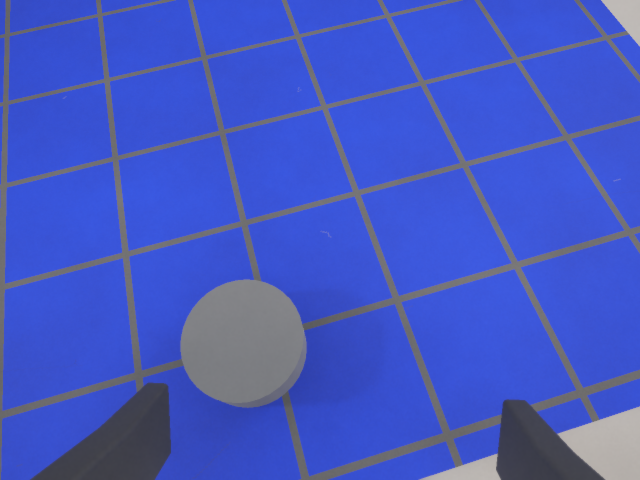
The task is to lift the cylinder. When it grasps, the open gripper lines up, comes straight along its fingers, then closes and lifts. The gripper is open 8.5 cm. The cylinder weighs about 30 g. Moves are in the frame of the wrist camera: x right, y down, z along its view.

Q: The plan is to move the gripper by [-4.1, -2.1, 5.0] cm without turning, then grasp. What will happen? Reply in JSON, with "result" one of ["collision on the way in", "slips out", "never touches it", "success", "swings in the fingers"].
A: {"result": "success"}

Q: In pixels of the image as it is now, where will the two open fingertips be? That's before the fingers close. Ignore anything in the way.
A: [106, 309] and [332, 318]

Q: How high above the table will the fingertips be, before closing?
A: 2.2 cm

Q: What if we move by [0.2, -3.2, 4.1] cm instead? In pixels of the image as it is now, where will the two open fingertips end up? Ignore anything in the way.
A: [213, 282] and [455, 290]

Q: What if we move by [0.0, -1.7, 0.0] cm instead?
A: [169, 354] and [499, 369]

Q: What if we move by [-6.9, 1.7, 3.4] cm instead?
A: [0, 427] and [247, 440]

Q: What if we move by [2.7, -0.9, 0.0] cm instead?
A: [274, 384] and [607, 399]
